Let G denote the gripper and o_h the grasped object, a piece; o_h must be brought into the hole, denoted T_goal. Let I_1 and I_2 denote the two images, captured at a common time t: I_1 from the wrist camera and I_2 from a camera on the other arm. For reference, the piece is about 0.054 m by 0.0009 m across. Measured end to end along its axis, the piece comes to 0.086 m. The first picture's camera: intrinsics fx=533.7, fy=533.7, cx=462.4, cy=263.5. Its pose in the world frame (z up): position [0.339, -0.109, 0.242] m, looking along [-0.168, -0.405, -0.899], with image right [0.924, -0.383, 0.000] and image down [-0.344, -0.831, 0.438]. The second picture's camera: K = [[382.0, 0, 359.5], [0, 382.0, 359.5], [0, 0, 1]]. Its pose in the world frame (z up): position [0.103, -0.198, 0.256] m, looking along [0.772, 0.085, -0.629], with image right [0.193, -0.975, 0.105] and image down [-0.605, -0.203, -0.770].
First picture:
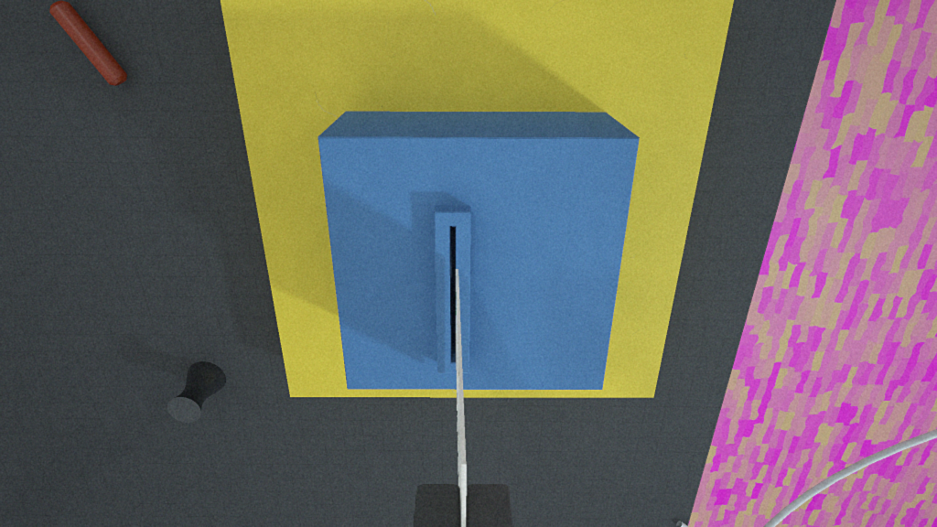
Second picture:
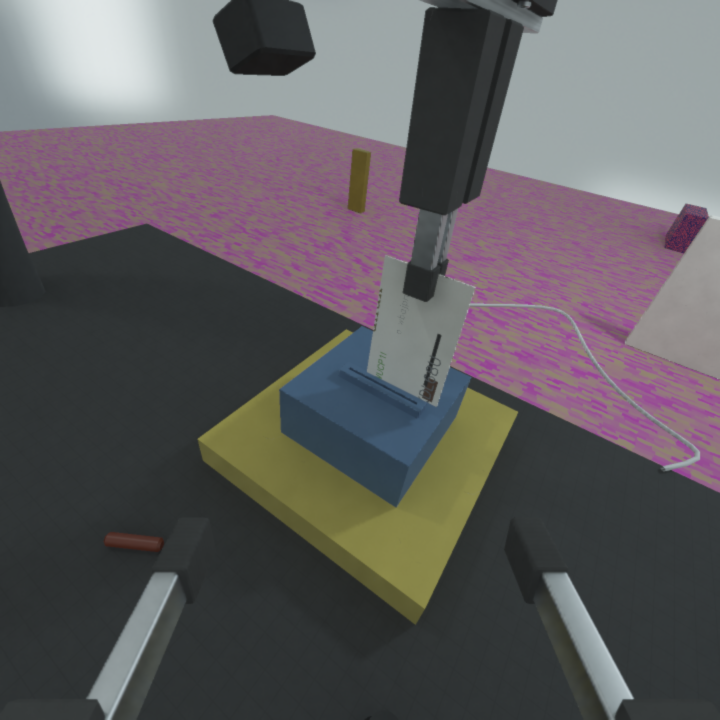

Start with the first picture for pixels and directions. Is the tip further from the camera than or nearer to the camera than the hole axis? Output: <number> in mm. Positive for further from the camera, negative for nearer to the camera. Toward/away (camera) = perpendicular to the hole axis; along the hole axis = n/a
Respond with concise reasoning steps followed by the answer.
The first picture: tip at (457, 336), hole at (452, 299)
The second picture: tip at (400, 388), hole at (381, 385)
Let g be the gap along the axis, d the offset away from the first picture's camera, and s the offset to the right in the first picture
s ≈ 1.9 mm
In the first picture it looks 13.3 mm out along the axis: 0.5 g + 0.87 d - 0.01 s = 13.3
In the second picture it looks 0.1 mm out along the axis: 0.74 g - 0.29 d + 0.61 s = 0.1
Solving: g = 3.7 mm, d = 13.2 mm
Answer: +13.2

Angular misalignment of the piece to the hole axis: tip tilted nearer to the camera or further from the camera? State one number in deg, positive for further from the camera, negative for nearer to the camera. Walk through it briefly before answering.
If it were straight, the piece would be seen about 34° from end-on
It's seen about 33° from end-on
Its tail end leans 34 - 33 = 1° nearer to the camera, so its tip points further from the camera
Answer: +1

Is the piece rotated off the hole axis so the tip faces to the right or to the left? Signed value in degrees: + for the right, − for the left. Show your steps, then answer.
Tip at (457, 336)
50 mm back along its center line: (460, 437)
If it were straight, that would be at (455, 439)
The difference has a component of 4.5 px to the right
At about 3.66 px/mm, that's 4.5 / 3.66 = 1.2 mm
Its tail end leans asin(1.2 / 50) = 1° that way, so its tip points to the left
Answer: -1
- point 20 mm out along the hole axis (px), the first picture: (451, 330)
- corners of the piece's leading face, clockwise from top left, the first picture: (455, 272), (458, 272), (458, 393), (456, 393)
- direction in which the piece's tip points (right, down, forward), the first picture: [-0.02, -0.43, 0.90]
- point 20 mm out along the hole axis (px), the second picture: (386, 362)
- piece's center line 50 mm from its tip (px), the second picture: (415, 326)
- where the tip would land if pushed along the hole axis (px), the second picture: (399, 392)
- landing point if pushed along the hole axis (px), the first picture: (457, 330)

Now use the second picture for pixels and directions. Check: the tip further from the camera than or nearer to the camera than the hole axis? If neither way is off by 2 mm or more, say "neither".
nearer
